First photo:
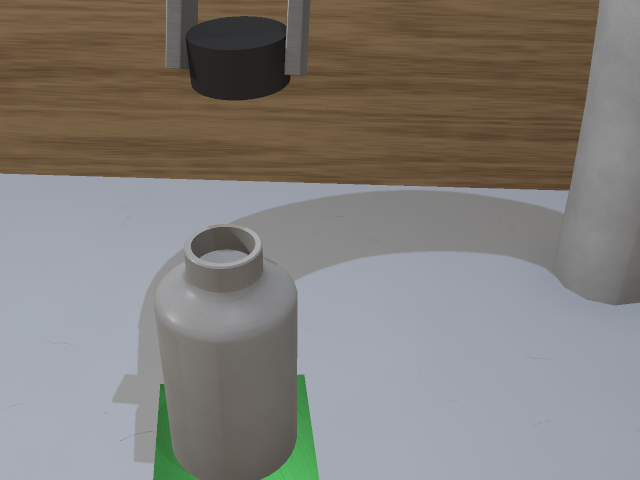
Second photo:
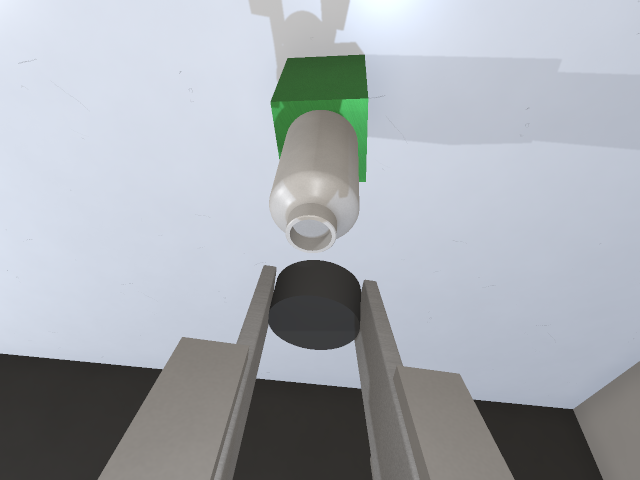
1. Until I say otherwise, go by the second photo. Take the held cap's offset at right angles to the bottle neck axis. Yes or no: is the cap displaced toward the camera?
Yes

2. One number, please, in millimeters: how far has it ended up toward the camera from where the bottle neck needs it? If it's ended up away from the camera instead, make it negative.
+20.1 mm

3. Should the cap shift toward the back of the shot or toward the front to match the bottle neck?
Toward the back

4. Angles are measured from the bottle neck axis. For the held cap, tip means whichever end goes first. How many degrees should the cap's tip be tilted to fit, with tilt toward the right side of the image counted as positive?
-2°

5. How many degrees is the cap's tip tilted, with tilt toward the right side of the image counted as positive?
2°

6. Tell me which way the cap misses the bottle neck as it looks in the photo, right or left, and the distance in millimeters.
Right, 5.6 millimeters
